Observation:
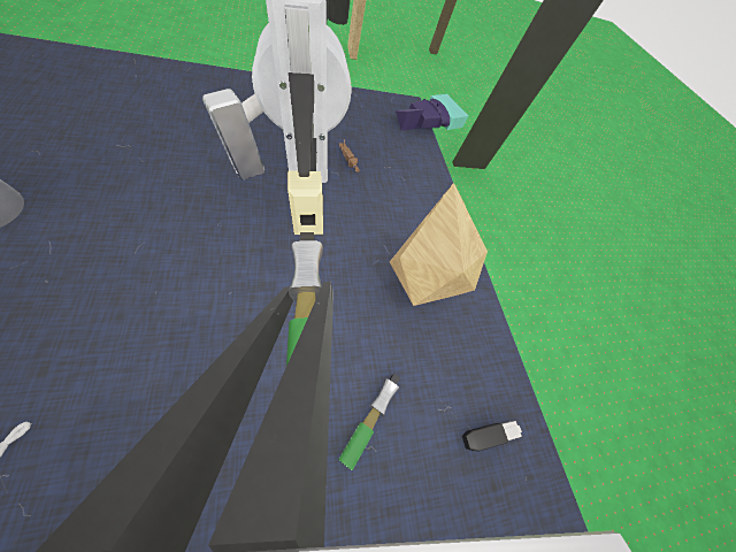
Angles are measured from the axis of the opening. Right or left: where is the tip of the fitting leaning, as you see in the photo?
right
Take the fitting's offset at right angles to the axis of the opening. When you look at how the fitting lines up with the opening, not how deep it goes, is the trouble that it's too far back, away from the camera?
No
